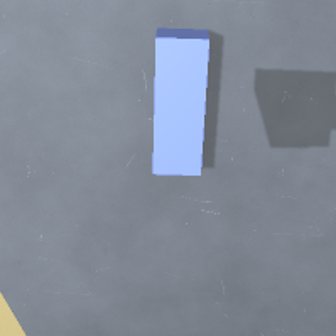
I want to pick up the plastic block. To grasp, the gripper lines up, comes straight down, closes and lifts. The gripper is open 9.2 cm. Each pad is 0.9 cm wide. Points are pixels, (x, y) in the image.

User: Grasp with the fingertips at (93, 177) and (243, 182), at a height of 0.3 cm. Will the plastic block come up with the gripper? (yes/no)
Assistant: no
